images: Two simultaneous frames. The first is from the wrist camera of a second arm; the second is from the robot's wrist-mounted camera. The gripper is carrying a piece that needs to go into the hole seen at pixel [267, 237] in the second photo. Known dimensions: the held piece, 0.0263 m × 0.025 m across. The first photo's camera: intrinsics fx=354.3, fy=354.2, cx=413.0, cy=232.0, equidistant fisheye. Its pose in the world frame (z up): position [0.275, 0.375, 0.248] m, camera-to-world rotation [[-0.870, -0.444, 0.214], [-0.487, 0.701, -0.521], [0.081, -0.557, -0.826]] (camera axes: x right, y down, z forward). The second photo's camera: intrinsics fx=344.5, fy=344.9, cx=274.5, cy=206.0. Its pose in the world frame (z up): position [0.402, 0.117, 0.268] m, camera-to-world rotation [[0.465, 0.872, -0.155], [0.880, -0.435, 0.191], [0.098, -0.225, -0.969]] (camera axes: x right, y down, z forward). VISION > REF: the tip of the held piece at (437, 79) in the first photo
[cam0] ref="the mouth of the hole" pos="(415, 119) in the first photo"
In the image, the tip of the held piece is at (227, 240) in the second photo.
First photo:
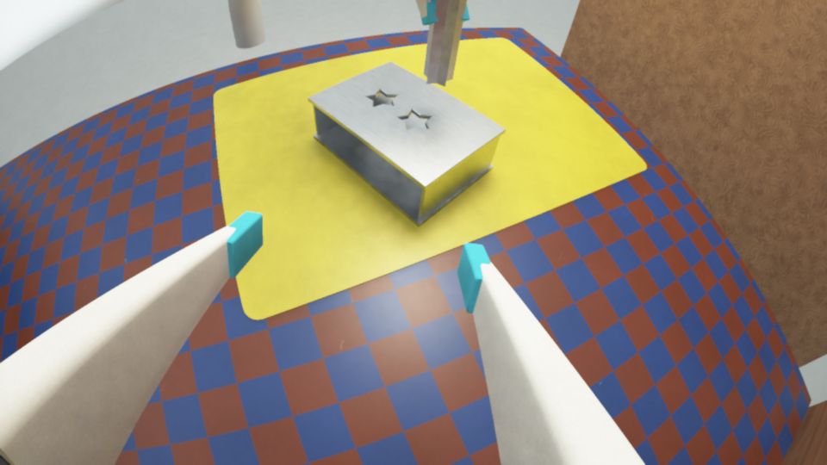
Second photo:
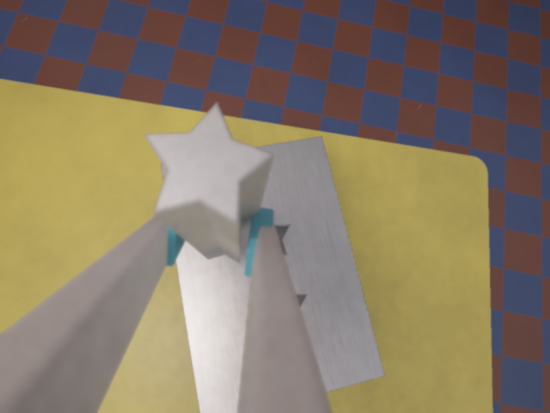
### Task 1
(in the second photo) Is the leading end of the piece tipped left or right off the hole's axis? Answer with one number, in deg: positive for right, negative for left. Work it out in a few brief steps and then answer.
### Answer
Leading end at (227, 240)
50 mm back along its center line: (222, 223)
If it were straight, that would be at (222, 223)
The difference has a component of 0.0 px right
At about 2.63 px/mm, that's 0.0 / 2.63 = 0.0 mm
Its tail end leans asin(0.0 / 50) = 0° that way
So: 0
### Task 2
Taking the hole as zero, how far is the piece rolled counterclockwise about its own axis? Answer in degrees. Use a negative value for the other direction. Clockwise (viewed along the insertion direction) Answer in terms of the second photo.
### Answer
-19
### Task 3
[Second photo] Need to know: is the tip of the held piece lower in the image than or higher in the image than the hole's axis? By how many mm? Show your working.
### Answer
Leading end at (227, 240), hole at (267, 237)
Gap along the axis ≈ 33.0 mm
Pushed straight in, it lands at (229, 247)
Its miss has a component of 10.3 px down in the image
Scale that way ≈ 1.6 px/mm
Offset = 10.3 / 1.6 = 6.4 mm
So: 6.4 mm lower
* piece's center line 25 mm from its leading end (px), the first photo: (441, 54)
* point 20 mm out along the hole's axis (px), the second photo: (269, 232)
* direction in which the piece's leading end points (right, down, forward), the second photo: [-0.10, 0.23, 0.97]
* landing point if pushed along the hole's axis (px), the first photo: (433, 109)
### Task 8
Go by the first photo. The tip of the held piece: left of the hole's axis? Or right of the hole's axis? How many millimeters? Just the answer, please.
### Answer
14.4 mm right
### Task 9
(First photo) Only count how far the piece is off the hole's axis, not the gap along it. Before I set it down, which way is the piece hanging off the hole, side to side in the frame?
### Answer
Right
